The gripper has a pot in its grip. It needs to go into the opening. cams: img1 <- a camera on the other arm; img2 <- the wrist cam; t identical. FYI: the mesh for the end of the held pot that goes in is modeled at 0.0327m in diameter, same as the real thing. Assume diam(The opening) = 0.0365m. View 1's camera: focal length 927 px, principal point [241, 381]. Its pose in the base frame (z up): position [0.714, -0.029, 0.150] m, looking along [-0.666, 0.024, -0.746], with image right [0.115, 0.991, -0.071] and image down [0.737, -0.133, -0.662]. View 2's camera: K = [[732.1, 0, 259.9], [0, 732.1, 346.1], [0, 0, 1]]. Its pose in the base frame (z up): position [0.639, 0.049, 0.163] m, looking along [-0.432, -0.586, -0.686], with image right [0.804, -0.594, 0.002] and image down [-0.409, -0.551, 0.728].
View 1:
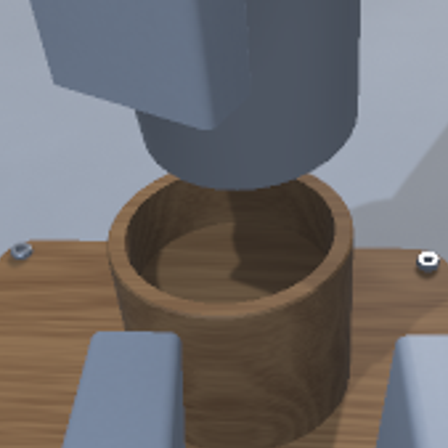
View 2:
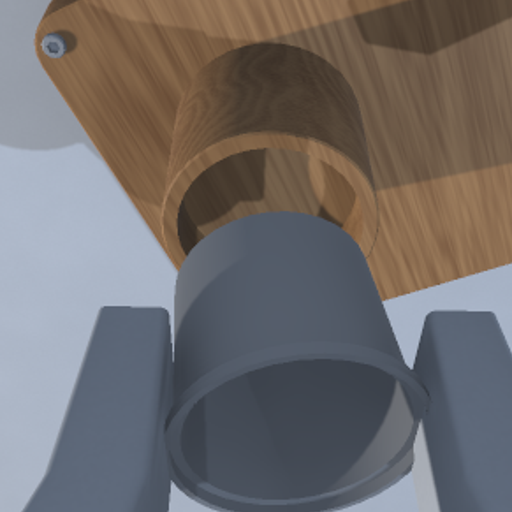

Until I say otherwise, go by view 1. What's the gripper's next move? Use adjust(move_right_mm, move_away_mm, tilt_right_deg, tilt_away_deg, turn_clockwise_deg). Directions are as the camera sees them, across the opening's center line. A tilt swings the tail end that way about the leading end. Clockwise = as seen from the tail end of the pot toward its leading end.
adjust(-4.8, 3.2, 3, 5, 0)
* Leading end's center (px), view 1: [249, 115]
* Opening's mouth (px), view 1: [229, 230]
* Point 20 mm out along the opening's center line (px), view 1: [219, 130]
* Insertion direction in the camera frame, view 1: [0.07, 0.66, 0.75]
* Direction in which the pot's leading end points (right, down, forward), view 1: [0.12, 0.59, 0.80]
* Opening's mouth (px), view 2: [270, 230]
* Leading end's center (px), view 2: [272, 291]
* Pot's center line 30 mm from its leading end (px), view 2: [297, 434]
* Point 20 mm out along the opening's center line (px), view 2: [271, 299]
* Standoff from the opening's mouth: 24 mm
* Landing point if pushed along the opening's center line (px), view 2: [270, 205]
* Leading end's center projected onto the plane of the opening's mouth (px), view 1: [258, 240]
